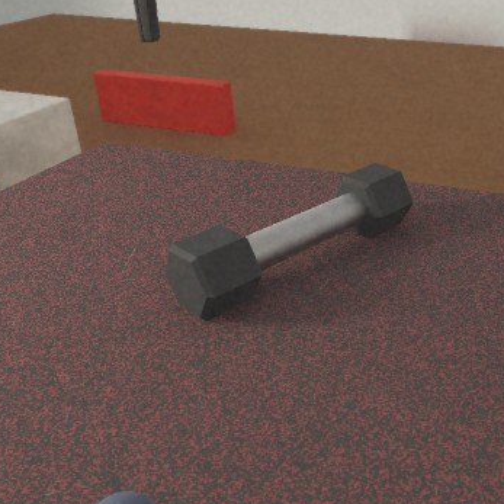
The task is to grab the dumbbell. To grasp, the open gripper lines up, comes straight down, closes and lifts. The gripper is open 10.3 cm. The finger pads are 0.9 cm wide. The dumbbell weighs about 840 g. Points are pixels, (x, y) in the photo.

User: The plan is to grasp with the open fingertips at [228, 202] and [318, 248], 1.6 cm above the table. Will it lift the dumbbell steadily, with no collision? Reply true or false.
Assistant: true
